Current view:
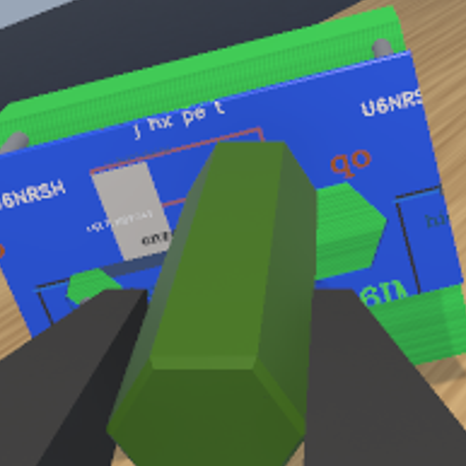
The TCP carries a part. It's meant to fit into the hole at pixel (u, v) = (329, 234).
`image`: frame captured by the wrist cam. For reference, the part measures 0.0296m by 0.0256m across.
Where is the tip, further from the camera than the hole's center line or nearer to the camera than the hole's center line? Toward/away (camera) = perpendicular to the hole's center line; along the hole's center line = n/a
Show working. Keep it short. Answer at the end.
Tip at (253, 189), hole at (329, 234)
Gap along the axis ≈ 10.3 mm
Pushed straight in, it lands at (255, 170)
Its miss has a component of 65.9 px nearer to the camera
Scale that way ≈ 3.63 px/mm
Offset = 65.9 / 3.63 = 18.2 mm
Answer: nearer

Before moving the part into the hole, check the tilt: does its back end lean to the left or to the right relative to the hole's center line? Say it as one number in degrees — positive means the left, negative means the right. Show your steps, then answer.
Tip at (253, 189)
50 mm back along its center line: (226, 331)
If it were straight, that would be at (240, 327)
The difference has a component of 13.7 px to the left
At about 5.94 px/mm, that's 13.7 / 5.94 = 2.3 mm
Its back end leans asin(2.3 / 50) = 3° that way, so its tip points to the right
Answer: 3

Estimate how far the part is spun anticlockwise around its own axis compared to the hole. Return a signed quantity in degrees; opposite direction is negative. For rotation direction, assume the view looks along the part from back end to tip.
-14

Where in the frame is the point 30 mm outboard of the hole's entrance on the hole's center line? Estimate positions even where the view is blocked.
(336, 307)

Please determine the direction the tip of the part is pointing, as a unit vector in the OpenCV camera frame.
[0.00, -0.33, 0.94]

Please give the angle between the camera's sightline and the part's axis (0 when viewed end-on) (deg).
29

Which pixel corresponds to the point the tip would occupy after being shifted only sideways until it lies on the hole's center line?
(332, 257)
